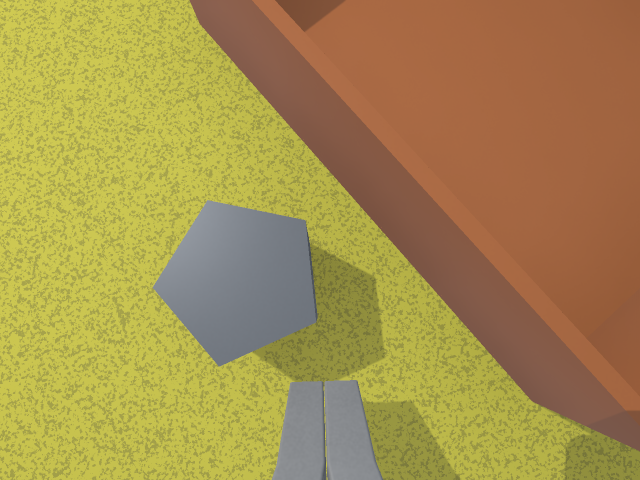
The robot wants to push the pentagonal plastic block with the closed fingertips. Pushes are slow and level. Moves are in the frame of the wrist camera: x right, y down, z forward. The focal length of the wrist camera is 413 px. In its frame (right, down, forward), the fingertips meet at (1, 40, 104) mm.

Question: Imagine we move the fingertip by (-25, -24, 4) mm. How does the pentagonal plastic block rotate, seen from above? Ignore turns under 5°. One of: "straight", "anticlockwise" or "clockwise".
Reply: clockwise

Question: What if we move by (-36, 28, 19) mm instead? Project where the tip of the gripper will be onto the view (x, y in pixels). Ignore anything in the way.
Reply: (202, 465)

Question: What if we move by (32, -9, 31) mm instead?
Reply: (419, 332)

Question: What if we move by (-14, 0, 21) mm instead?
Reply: (276, 370)
